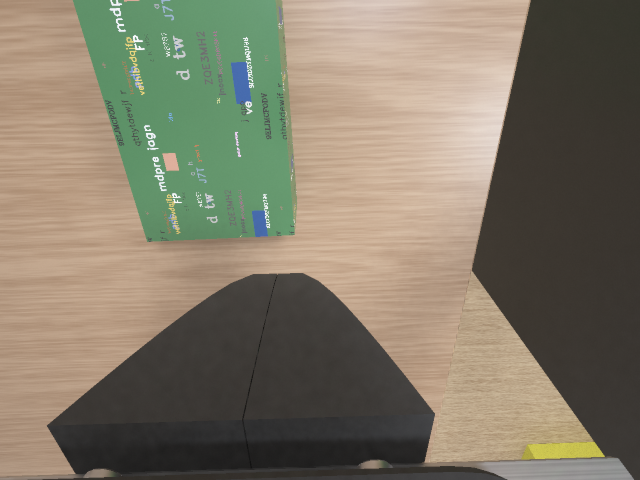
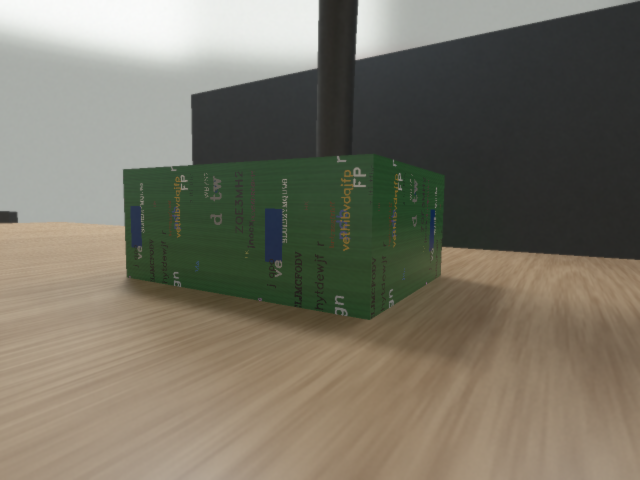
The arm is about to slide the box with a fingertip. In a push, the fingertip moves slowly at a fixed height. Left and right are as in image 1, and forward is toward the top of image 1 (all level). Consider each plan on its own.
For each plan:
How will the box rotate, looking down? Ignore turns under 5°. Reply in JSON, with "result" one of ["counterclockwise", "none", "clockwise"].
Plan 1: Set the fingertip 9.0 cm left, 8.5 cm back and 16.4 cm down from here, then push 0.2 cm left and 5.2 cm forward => {"result": "clockwise"}
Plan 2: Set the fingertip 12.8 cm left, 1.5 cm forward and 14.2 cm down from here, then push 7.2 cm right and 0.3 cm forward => {"result": "none"}
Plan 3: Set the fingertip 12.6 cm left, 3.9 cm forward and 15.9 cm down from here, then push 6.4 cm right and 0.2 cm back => {"result": "clockwise"}
